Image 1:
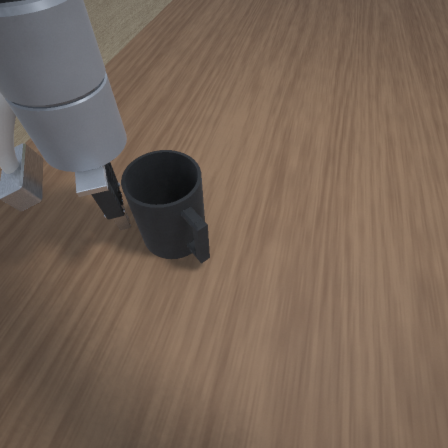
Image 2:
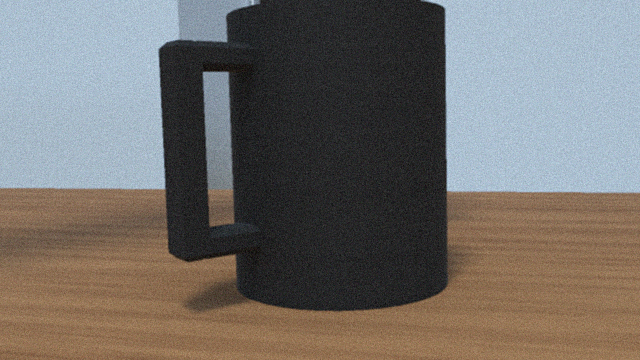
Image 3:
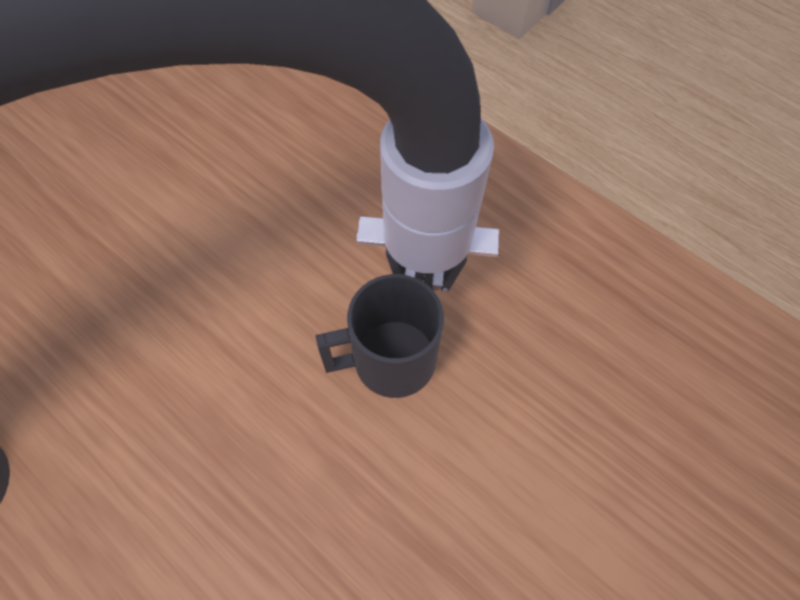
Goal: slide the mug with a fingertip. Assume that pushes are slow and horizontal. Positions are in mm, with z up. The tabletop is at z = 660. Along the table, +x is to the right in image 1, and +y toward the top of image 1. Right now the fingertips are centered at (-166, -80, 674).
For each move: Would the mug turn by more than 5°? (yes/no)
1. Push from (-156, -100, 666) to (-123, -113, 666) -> yes
